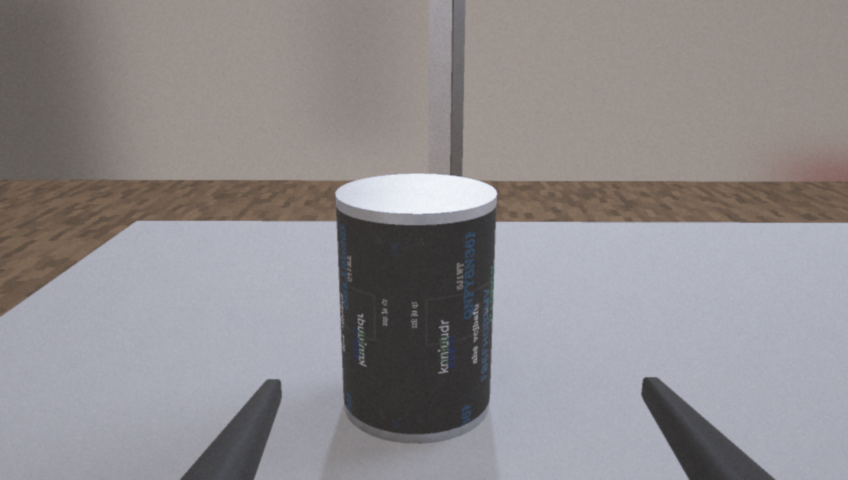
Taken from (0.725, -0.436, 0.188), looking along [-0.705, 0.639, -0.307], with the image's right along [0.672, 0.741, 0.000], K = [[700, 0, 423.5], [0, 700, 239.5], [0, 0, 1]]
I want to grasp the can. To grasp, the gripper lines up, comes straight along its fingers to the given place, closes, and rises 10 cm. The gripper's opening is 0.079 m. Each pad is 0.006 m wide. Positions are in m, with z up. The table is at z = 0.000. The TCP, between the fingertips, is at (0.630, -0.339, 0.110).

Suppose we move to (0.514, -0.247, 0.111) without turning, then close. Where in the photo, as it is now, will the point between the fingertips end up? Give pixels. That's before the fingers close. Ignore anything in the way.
(420, 206)

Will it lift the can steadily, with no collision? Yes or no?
No

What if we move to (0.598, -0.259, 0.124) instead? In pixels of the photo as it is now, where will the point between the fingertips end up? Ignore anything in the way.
(567, 225)

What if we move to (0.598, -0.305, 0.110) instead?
(467, 304)

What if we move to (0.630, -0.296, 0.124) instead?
(583, 281)

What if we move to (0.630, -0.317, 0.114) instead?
(526, 342)

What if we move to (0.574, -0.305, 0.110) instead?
(408, 281)

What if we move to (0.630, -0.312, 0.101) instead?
(536, 384)

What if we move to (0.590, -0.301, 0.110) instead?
(456, 293)

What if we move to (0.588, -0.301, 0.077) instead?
(451, 388)
